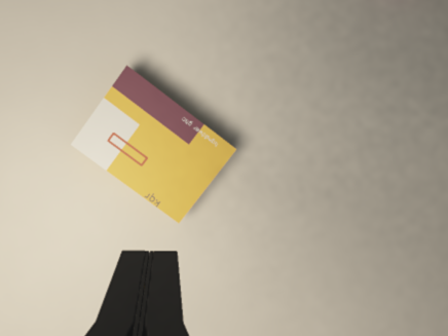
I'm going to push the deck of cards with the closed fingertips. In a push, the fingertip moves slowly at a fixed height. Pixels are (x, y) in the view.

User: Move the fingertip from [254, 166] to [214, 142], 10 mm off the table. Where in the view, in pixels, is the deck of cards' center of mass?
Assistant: [154, 146]

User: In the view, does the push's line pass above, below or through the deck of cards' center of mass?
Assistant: Above it

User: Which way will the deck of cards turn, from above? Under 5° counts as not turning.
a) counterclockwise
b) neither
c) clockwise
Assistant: a
